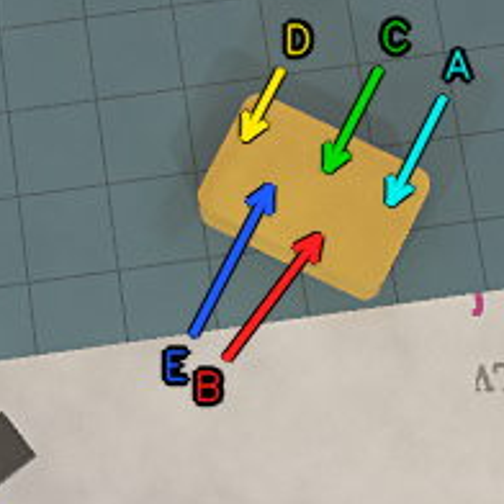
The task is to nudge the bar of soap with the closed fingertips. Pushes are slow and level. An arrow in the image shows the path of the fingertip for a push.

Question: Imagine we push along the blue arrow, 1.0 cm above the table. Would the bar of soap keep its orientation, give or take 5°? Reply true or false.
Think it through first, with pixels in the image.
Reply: The push goes from [193, 333] to [269, 188].
In the image, it goes mostly up.
The center of mass is at [312, 197].
The push's line passes left of the center of mass.
Pushing up, left of the center of mass, turns it clockwise.
Answer: false
